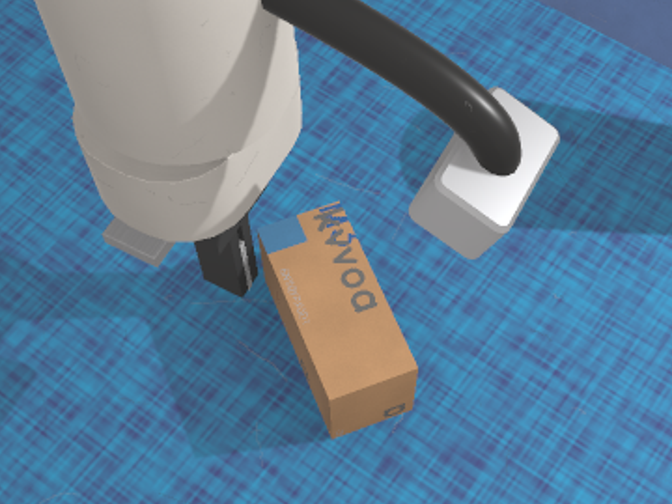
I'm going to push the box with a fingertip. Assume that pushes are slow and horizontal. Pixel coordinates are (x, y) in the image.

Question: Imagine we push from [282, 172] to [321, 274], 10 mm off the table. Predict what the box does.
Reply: It slides along with almost no turn.
